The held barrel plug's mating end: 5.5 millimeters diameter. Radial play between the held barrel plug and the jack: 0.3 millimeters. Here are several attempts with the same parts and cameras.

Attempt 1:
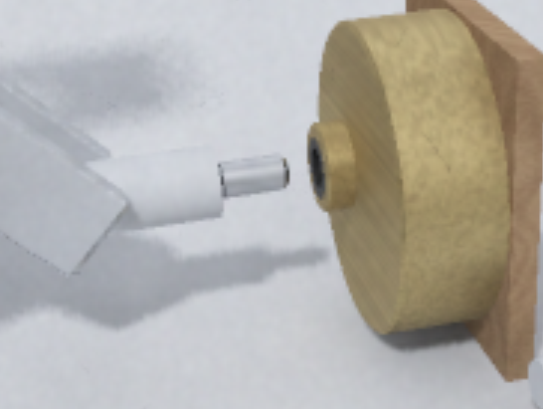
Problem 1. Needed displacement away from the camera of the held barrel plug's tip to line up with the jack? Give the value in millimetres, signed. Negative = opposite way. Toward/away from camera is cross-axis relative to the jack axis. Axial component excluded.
-0.2
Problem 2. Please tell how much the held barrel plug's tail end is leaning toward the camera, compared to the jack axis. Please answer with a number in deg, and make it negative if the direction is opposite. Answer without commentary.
0

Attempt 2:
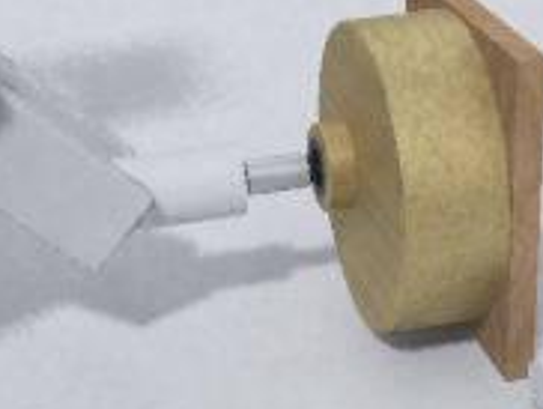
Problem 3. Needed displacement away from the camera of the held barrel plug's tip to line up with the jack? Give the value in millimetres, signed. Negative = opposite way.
0.0
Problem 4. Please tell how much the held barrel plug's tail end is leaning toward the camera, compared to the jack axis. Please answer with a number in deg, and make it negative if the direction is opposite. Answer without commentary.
0

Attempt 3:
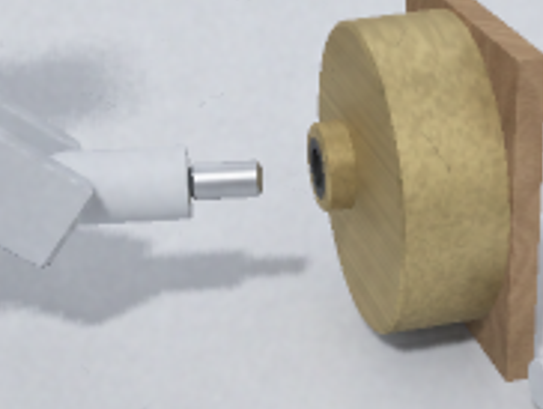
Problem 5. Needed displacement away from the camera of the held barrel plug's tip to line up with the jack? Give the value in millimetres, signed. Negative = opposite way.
3.2
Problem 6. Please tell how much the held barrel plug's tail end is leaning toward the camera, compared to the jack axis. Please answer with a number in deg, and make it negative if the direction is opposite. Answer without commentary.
-10

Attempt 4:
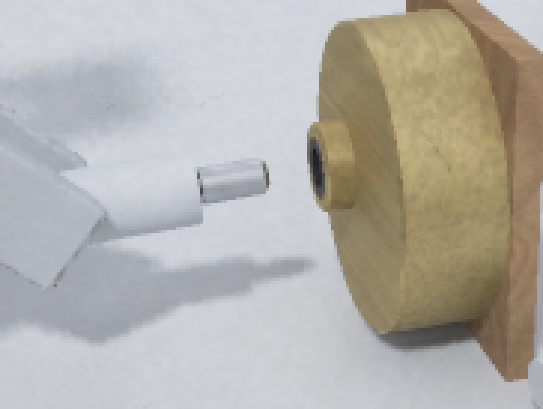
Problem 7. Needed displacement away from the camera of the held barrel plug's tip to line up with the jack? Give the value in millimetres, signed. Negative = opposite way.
3.5
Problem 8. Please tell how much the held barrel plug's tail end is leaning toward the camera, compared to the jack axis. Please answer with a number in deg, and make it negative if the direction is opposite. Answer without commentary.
1

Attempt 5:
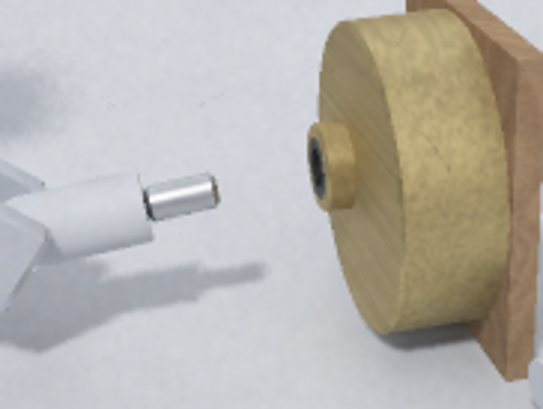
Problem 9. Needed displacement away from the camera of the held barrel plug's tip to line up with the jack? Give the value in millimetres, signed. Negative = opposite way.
2.1
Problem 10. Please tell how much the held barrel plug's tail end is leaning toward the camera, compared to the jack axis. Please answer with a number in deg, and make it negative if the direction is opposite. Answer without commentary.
-6

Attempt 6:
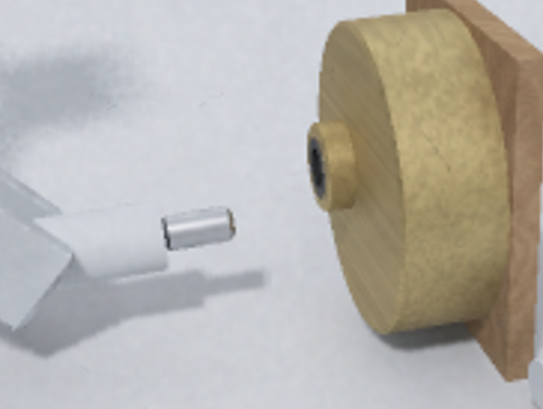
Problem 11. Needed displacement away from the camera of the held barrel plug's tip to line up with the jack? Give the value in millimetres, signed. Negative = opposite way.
-3.2
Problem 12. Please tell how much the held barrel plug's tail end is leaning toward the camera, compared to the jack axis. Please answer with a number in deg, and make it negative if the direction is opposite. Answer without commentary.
-3

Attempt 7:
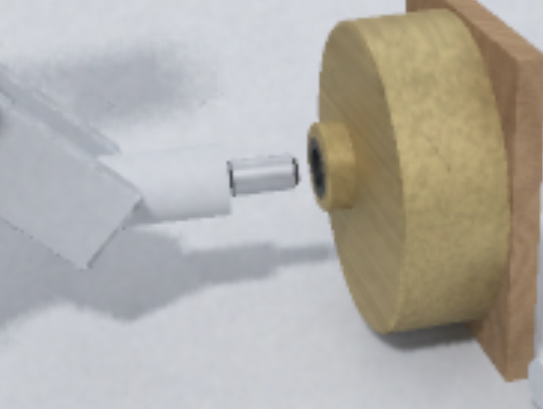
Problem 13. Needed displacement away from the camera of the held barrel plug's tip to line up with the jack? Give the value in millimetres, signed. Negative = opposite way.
-1.3
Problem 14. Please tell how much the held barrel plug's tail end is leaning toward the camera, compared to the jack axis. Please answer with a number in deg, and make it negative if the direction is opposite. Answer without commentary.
-3

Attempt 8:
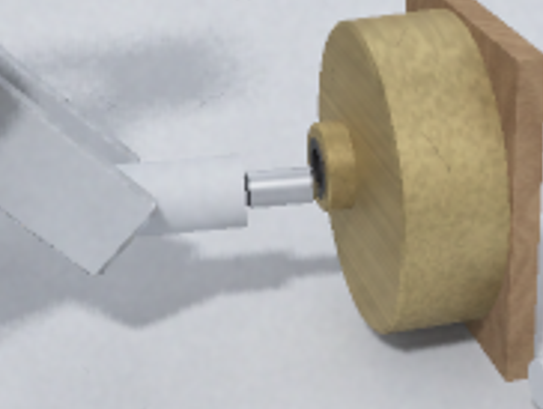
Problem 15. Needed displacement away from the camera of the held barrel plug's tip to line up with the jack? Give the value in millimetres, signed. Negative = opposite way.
2.6
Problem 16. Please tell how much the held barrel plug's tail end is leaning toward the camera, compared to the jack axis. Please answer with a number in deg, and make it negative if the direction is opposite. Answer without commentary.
-6
